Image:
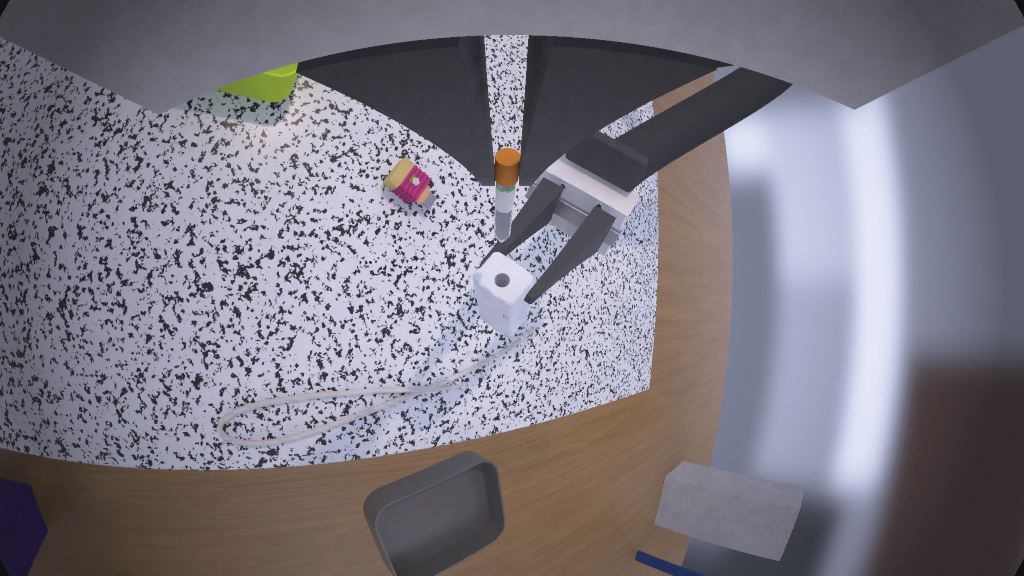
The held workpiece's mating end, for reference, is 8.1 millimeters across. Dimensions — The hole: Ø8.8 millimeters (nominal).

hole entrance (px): [502, 280]
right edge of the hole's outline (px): [510, 280]
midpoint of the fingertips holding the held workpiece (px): [507, 178]
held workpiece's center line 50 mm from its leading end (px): [506, 175]
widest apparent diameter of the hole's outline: 16 px
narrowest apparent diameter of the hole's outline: 14 px
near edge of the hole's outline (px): [502, 287]
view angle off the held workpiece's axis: 32 deg
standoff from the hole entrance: 23.9 mm
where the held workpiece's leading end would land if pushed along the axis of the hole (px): [501, 262]

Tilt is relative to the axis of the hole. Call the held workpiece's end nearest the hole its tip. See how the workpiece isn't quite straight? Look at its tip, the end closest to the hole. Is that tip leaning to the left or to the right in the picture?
Left

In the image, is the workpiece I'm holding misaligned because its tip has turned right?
No

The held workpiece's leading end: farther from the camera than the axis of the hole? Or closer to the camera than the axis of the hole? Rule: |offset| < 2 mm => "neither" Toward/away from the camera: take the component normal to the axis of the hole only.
farther

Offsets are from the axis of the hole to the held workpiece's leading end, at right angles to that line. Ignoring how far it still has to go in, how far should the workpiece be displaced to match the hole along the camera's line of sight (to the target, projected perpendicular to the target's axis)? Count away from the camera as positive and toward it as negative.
-11.2 mm
